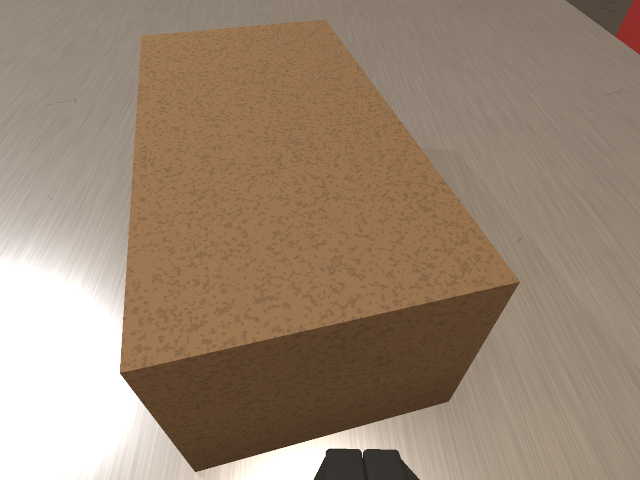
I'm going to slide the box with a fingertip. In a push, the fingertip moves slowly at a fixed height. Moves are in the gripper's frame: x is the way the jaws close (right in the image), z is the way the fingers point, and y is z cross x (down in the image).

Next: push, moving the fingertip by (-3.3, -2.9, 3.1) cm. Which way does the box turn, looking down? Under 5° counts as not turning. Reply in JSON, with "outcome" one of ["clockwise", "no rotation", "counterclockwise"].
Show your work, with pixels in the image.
The push goes from (361, 463) to (239, 300).
In the image, it goes mostly up.
The center of mass is at (274, 194). Projected to the push's height, it's at (272, 172).
The push's line passes left of the center of mass.
Pushing up, left of the center of mass, turns it clockwise.
Answer: {"outcome": "clockwise"}

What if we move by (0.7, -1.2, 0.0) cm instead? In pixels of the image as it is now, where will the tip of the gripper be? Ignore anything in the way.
(393, 412)

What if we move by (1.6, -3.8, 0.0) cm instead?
(438, 293)
